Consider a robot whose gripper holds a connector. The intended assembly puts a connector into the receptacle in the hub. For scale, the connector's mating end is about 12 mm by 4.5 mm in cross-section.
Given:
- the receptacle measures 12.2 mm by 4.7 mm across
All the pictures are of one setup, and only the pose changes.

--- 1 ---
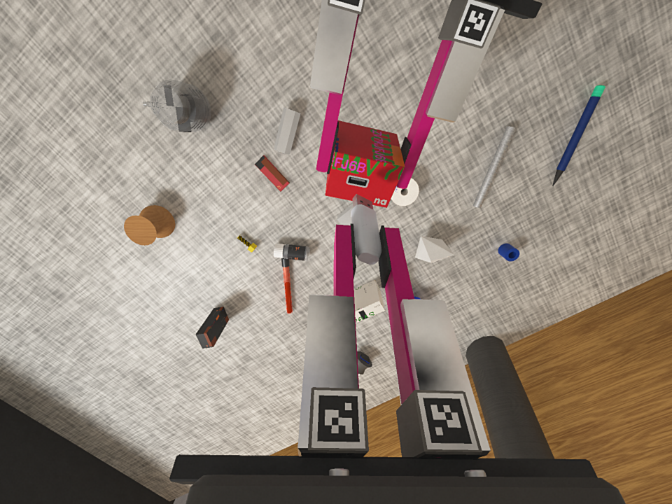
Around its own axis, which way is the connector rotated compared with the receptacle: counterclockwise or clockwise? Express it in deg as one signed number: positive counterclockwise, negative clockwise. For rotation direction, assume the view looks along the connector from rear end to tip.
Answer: -18
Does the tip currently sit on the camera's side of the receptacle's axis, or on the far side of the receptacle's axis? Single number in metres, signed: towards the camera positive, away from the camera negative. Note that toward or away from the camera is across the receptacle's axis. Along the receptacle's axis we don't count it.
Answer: -0.001
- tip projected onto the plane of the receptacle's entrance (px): [361, 182]

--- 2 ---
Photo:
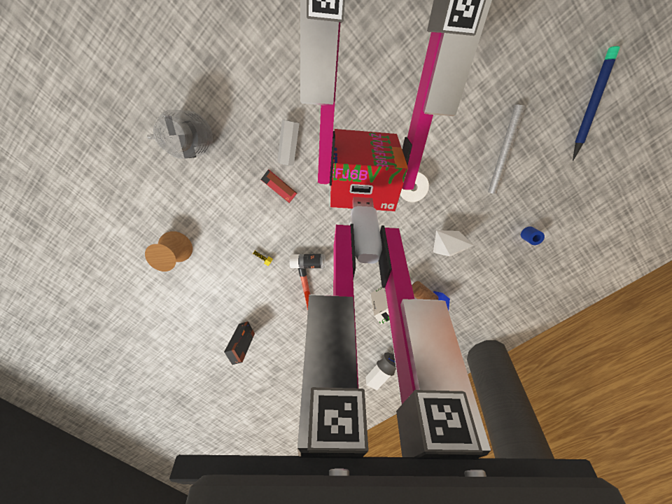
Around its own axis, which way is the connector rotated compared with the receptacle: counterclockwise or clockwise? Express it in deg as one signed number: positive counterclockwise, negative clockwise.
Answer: 0
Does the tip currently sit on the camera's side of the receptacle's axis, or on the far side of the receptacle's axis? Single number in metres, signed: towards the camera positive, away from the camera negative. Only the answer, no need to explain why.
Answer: 0.000
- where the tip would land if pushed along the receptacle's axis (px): [361, 189]

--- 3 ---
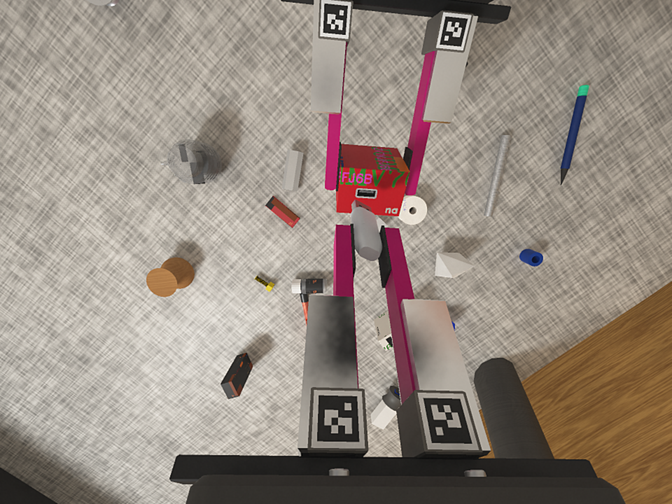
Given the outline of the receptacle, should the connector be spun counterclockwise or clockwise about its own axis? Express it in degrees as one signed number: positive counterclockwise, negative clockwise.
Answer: 26
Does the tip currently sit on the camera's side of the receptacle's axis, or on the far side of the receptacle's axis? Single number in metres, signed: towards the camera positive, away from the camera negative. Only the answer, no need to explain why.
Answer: 0.001
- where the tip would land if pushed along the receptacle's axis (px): [359, 193]

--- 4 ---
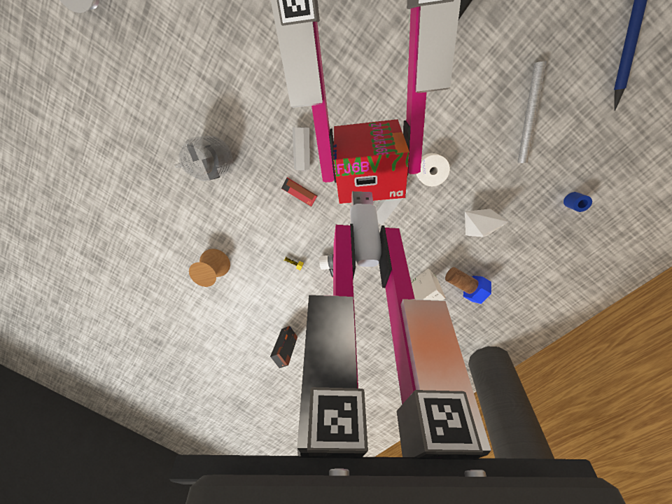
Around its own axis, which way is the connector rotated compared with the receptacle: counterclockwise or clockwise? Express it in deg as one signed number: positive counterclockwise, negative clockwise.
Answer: -11
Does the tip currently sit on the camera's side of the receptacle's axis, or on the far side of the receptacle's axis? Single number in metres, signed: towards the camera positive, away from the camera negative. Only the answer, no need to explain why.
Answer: 0.002
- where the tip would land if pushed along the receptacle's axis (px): [360, 179]

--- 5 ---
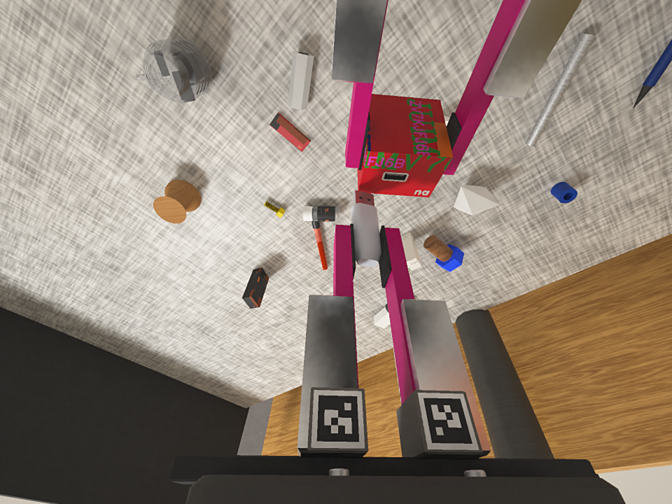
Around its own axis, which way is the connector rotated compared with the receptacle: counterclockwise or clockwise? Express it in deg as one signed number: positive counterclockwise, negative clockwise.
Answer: -14
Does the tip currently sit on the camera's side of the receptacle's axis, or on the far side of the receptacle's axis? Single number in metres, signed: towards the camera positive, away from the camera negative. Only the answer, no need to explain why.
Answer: -0.009
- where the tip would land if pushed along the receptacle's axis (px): [362, 190]

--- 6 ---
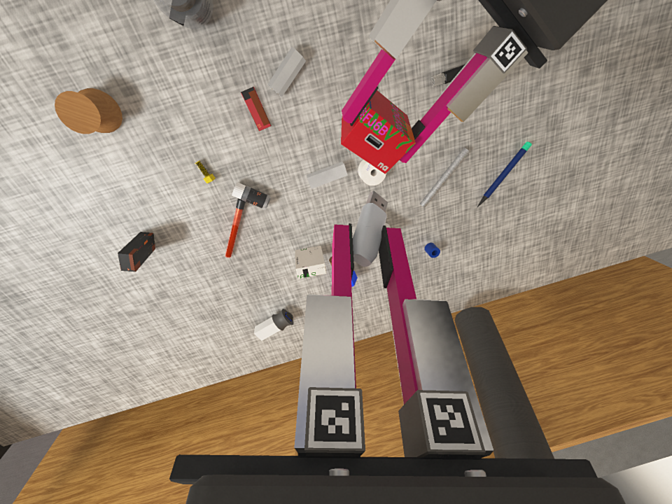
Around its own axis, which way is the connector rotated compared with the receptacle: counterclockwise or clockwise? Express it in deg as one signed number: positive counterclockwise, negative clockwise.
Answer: -1
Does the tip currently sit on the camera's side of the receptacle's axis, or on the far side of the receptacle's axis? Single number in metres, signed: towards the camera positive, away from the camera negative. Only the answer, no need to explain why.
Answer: -0.001
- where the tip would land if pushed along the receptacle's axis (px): [372, 143]

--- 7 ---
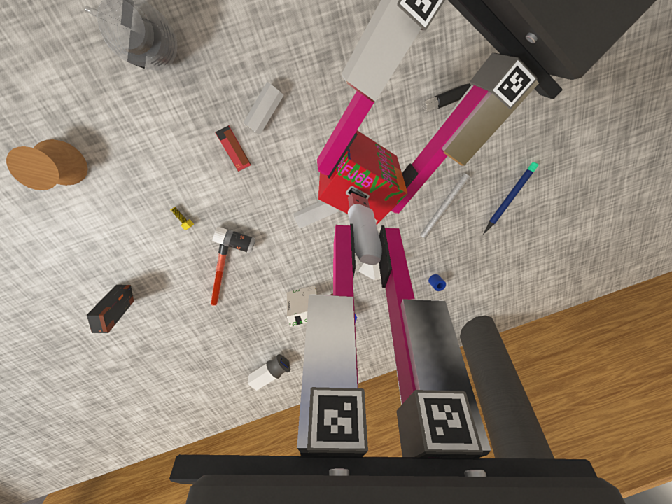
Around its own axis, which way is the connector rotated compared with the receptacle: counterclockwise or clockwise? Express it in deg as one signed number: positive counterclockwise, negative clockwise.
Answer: 2
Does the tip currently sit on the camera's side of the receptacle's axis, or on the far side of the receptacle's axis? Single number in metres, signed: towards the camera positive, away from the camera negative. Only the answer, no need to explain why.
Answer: 0.000
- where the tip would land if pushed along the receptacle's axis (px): [357, 194]
